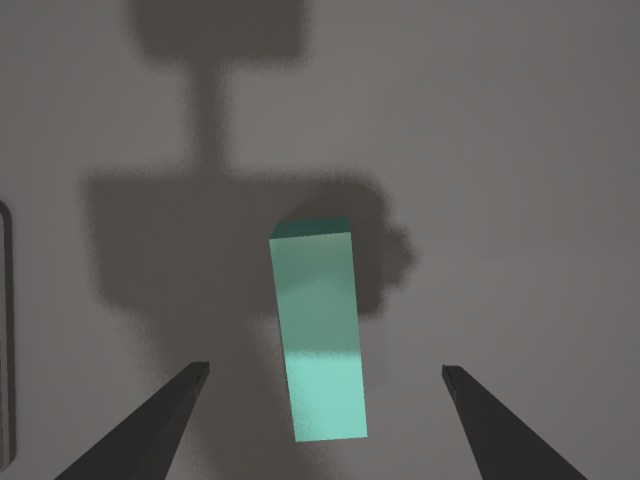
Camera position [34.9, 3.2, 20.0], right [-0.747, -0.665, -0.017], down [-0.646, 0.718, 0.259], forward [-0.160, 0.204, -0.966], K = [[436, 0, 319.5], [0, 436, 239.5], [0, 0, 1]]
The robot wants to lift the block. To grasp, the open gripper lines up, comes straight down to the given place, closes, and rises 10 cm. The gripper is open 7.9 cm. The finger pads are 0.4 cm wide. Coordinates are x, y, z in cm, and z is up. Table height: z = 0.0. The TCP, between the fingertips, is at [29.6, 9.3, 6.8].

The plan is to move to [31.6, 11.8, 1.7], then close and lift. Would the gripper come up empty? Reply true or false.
true

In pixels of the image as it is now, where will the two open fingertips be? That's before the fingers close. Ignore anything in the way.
[170, 316] and [342, 318]

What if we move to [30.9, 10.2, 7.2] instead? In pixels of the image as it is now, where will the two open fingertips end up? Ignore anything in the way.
[158, 367] and [398, 371]

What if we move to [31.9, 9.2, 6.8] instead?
[158, 322] and [396, 325]

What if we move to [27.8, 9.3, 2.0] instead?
[268, 334] and [443, 336]

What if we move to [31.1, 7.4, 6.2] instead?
[214, 295] and [447, 298]

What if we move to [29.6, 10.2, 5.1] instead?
[207, 357] and [414, 360]

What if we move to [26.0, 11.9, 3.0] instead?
[259, 407] and [435, 409]

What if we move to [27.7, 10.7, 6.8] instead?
[226, 426] and [451, 430]
